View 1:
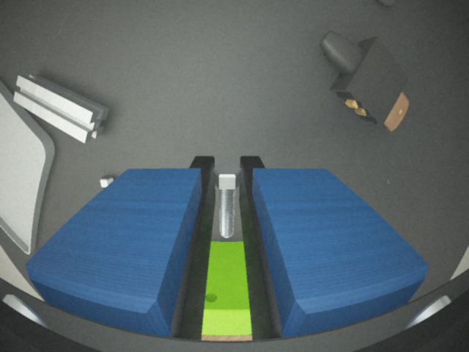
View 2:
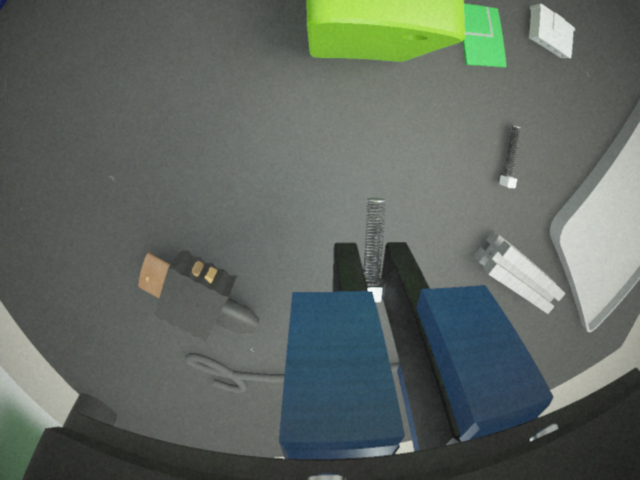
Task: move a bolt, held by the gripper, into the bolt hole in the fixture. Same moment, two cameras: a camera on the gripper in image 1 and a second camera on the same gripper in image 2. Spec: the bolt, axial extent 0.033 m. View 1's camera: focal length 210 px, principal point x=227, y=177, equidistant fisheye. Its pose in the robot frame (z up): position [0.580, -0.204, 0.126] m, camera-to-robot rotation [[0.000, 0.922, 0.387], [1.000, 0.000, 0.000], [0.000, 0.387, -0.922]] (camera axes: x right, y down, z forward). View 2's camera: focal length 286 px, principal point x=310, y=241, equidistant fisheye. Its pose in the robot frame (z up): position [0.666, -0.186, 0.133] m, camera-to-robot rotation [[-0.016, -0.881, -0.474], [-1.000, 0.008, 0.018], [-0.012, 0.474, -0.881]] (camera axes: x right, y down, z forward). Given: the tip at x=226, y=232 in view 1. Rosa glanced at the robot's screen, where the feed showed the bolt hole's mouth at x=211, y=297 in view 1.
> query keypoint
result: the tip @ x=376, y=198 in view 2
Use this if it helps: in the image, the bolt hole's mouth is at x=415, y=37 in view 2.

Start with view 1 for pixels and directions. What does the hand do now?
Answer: Tilt the bolt's rear end 11° farther from the camera, pivoting on its tip. Move the bolt 0.0092 m left and 0.0007 m closer to the camera. Then push it straight in.
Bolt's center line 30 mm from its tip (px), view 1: x=227, y=175
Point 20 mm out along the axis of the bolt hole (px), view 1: x=209, y=276
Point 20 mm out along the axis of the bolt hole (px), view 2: x=414, y=105
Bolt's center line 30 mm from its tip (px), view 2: x=370, y=288
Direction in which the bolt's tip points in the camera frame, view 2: [0.00, -0.95, -0.30]
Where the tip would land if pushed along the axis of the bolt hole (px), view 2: x=381, y=34
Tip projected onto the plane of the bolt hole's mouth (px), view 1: x=226, y=296
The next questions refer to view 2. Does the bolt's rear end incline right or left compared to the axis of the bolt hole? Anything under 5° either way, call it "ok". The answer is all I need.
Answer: ok
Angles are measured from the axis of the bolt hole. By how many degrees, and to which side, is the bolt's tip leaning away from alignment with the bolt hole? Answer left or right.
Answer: 2 degrees, left
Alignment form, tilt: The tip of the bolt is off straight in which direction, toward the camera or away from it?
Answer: The tip is off straight by 10° away from the camera.
